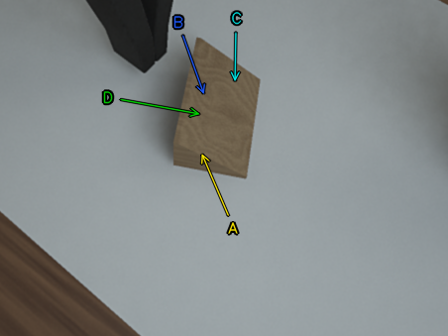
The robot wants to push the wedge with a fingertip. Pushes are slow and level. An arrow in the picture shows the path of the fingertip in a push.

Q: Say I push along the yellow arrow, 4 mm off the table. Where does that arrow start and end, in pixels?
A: From (228, 215) to (202, 155)

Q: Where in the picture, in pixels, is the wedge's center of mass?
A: (210, 111)

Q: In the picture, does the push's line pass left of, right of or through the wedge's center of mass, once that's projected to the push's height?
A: Left of it

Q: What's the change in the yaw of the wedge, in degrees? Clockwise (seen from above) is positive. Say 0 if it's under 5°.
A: 13
